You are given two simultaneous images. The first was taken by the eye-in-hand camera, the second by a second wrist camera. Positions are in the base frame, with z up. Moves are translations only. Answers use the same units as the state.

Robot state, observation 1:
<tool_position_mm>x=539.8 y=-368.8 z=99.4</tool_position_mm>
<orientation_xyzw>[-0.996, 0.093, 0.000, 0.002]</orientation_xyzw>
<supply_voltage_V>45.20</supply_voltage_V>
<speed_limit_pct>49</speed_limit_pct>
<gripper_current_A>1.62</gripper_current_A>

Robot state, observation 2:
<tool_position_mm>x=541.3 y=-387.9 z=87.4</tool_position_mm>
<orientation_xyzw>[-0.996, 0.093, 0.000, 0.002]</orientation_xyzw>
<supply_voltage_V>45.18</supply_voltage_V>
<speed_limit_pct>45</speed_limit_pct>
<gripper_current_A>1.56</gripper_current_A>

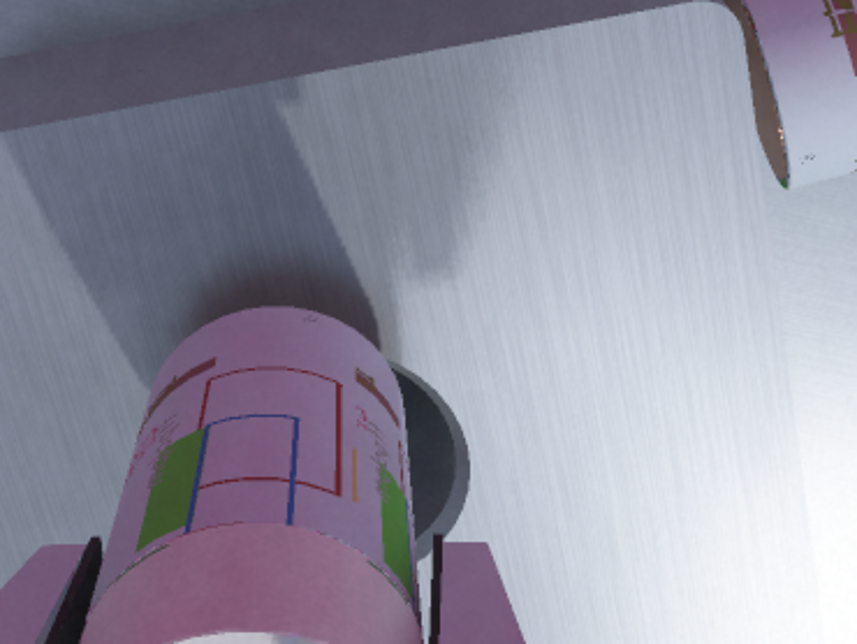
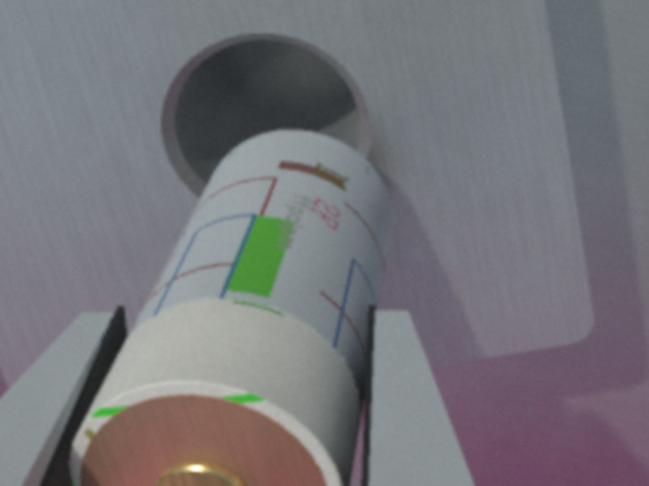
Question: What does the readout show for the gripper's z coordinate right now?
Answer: 87.4 mm

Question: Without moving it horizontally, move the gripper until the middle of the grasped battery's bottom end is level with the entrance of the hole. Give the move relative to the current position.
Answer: x=0.0 y=0.0 z=-7.5
